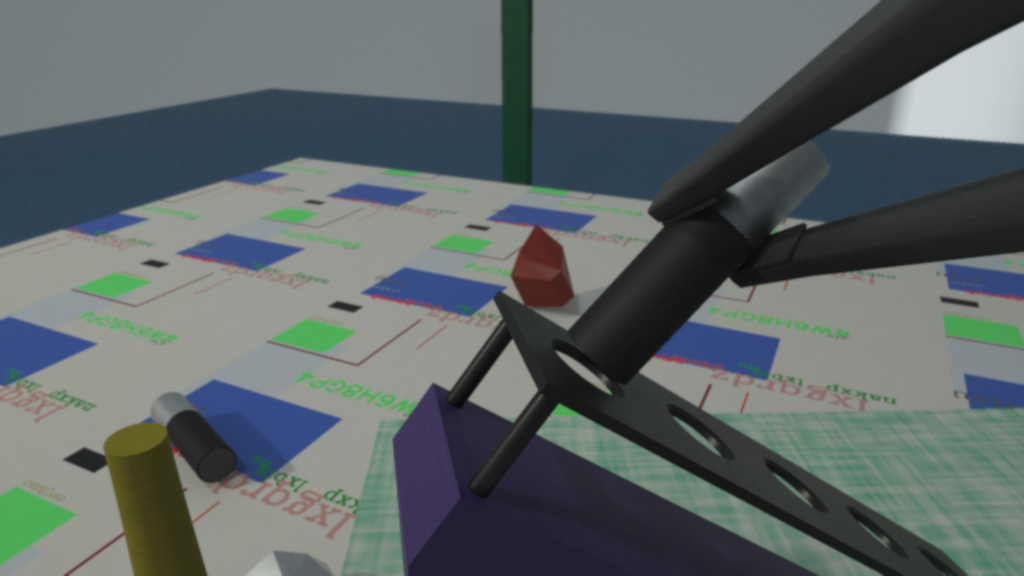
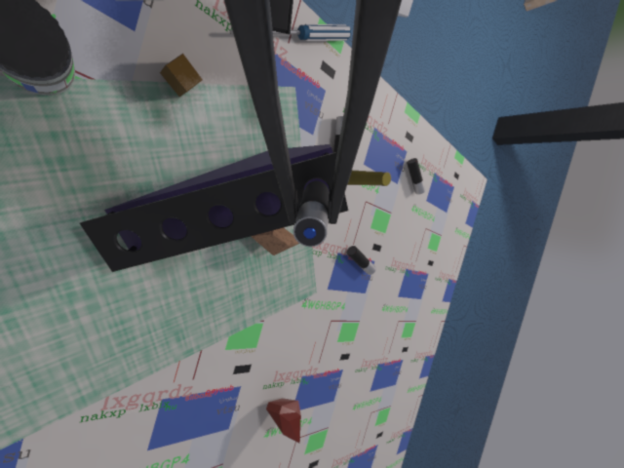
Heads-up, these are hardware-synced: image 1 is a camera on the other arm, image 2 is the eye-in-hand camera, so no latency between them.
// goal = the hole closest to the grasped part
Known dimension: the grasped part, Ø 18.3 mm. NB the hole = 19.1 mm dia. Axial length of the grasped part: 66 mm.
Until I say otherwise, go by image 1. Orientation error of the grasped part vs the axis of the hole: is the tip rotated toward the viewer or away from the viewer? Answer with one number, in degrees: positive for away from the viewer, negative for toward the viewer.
-5
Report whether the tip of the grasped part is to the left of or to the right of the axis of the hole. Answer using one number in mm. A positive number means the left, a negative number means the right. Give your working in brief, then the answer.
Tip at x=595, y=358, hole at x=587, y=367
Gap along the axis ≈ 2.8 mm
Pushed straight in, it lands at x=588, y=367
Its miss has a component of 1.0 px to the right
Scale that way ≈ 4.35 px/mm
Offset = 1.0 / 4.35 = 0.2 mm
=> -0.2
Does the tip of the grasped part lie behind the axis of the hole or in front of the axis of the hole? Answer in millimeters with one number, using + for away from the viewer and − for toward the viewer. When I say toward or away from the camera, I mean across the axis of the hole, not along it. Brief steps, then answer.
Image 1: tip at x=595, y=358, hole at x=587, y=367
Image 2: tip at x=316, y=192, hole at x=316, y=191
Let g be the gap along the axis, d the offset away from image 1's camera, and s the offset to the right in image 1
s ≈ 0.2 mm
In image 1 it looks 2.8 mm out along the axis: 0.97 g + 0.23 d = 2.8
In image 2 it looks 0.8 mm out along the axis: 0.28 g + 0.82 d - 0.49 s = 0.8
Solving: g = 2.9 mm, d = 0.1 mm
=> 0.1
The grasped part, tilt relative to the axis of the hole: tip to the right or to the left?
Left
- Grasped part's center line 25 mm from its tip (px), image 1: x=670, y=278
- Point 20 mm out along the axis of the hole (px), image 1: x=640, y=299
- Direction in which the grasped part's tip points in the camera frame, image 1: [-0.66, 0.74, 0.14]
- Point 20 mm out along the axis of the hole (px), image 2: x=318, y=199
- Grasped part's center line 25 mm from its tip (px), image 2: x=314, y=205
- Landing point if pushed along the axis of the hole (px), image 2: x=316, y=191
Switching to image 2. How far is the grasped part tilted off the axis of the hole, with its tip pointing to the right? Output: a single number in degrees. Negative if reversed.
7
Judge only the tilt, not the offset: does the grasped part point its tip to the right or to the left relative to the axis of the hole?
Right
